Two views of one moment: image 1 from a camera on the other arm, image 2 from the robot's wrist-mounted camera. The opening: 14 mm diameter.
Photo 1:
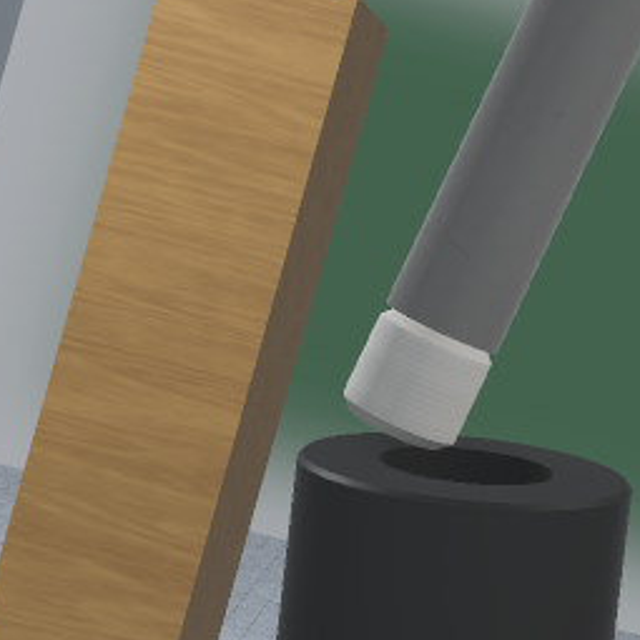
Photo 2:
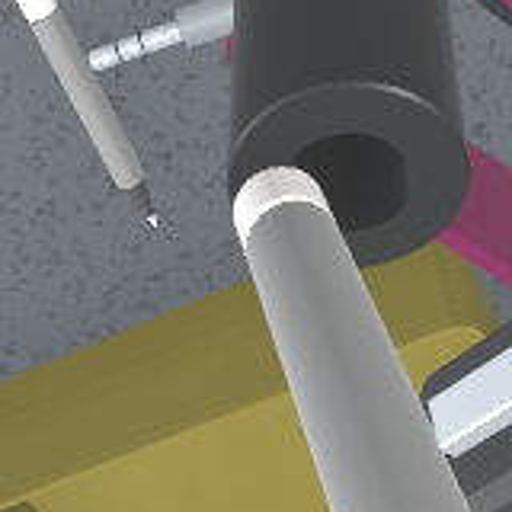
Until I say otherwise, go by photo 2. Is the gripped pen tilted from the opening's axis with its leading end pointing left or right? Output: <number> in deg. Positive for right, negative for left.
-11

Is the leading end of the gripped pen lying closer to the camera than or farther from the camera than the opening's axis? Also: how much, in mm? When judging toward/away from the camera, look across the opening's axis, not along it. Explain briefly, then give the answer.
Photo 2: leading end at [277, 205], opening at [347, 184]
Photo 1: leading end at [393, 428], opening at [466, 465]
Let g be the gap along the axis, d the offset away from photo 2's camera, and s the offset to the right in photo 2
s ≈ -7.7 mm
In photo 2 it looks 1.9 mm out along the axis: 0.66 g + 0.75 d + 0.03 s = 1.9
In photo 1 it looks 2.3 mm out along the axis: 0.98 g - 0.13 d - 0.15 s = 2.3
Solving: g = 1.4 mm, d = 1.6 mm
Answer: 1.6 mm farther

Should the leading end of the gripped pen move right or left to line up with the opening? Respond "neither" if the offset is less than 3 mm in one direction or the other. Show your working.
Leading end at [277, 205], opening at [347, 184]
Gap along the axis ≈ 1.4 mm
Pushed straight in, it lands at [277, 196]
Its miss has a component of 70.9 px left
Scale that way ≈ 9.16 px/mm
Offset = 70.9 / 9.16 = 7.7 mm
Answer: right

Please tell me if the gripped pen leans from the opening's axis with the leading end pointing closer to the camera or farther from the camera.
farther
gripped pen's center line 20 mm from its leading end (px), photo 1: [498, 208]
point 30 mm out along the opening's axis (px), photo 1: [510, 89]
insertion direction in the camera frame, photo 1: [-0.12, 0.99, 0.03]
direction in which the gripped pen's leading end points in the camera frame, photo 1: [-0.43, 0.90, -0.02]
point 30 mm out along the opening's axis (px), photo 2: [356, 394]
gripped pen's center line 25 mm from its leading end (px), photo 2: [323, 321]
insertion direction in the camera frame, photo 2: [0.01, -0.78, 0.63]
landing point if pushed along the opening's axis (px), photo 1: [391, 445]

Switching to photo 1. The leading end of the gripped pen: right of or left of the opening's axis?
left

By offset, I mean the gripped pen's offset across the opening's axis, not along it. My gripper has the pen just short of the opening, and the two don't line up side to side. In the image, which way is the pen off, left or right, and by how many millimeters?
Left, 6.1 mm
